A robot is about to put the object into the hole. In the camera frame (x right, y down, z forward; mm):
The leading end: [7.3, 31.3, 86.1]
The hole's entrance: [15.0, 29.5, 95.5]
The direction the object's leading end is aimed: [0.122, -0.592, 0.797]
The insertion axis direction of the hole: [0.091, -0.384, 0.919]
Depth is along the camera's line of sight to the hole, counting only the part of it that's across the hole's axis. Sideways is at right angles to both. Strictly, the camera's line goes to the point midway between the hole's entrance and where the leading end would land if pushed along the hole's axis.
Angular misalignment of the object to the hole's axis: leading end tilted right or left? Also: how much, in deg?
3° right
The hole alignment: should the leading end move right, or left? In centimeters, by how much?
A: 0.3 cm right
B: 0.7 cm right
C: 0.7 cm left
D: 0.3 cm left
B
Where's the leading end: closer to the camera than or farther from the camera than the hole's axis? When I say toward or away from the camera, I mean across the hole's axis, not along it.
closer
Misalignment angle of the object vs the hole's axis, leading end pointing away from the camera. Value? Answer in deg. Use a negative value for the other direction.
-14
